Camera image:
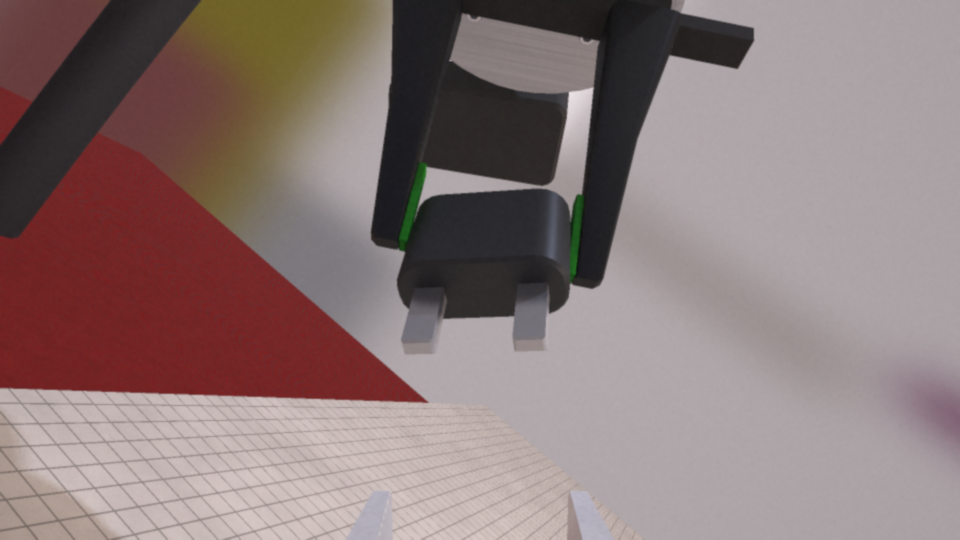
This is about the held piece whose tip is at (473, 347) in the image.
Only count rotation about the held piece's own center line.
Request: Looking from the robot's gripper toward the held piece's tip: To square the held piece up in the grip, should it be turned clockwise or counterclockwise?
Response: counterclockwise
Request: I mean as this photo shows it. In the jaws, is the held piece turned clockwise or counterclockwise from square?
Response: counterclockwise
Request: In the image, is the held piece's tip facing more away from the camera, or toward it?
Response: toward
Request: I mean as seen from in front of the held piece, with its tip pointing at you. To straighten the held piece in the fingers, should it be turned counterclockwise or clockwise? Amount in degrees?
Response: 17.1° clockwise
